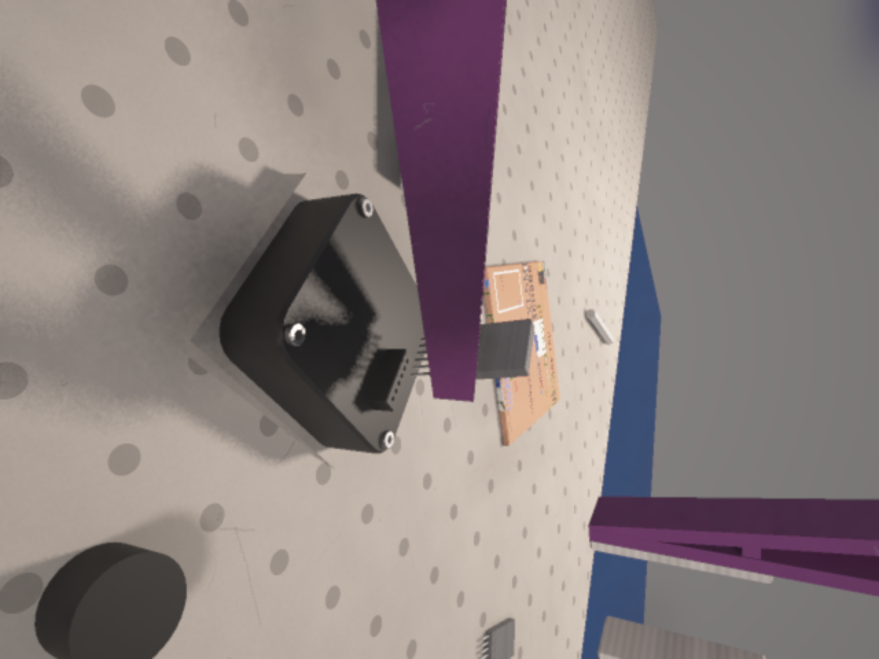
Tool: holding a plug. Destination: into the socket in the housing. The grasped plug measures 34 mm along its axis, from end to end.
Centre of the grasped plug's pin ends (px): (416, 356)
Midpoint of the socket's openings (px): (400, 379)
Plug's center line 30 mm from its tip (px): (516, 347)
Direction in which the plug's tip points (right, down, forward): [-0.89, 0.10, 0.45]
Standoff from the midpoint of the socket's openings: 0.0027 m
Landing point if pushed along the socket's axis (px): (408, 356)
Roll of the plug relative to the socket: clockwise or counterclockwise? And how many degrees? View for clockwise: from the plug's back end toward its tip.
0 deg
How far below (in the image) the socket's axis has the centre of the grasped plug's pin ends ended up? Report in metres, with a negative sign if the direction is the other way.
-0.0067
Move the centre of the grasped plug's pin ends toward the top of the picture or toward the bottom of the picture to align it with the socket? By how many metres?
Down, 0.0067 m
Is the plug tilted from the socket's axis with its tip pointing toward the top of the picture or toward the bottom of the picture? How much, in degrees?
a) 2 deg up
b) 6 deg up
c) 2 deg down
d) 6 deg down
d
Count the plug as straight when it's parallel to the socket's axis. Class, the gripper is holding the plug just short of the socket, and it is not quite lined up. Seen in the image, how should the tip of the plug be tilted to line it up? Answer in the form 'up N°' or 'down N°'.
up 6°
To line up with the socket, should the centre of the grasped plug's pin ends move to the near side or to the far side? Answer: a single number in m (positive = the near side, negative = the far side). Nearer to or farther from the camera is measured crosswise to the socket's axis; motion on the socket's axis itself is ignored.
0.0041
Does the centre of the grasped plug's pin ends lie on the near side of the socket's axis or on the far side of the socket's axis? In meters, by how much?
Far side, 0.0041 m
